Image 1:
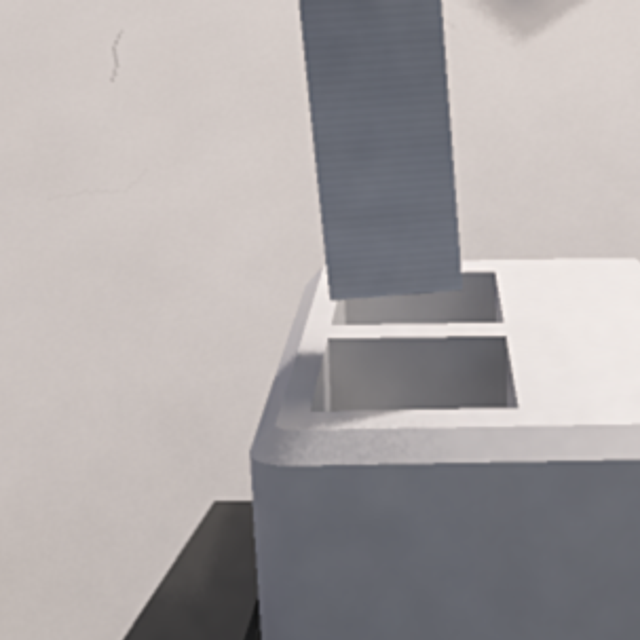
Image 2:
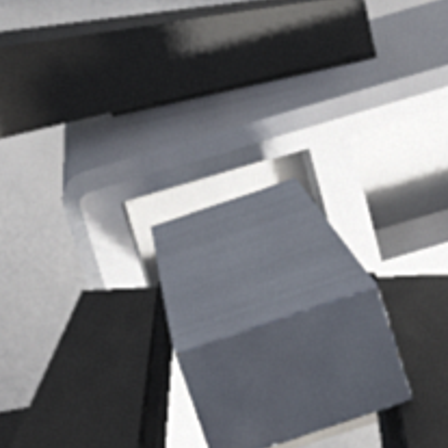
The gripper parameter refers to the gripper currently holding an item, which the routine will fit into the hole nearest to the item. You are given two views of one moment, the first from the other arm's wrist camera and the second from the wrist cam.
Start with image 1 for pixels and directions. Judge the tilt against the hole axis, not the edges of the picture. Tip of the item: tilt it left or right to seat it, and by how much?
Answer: Left by 3°
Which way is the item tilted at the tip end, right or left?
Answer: Right
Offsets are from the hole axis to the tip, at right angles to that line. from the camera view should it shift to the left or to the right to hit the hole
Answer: to the right
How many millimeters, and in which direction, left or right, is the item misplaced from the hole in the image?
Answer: 1.3 mm, left
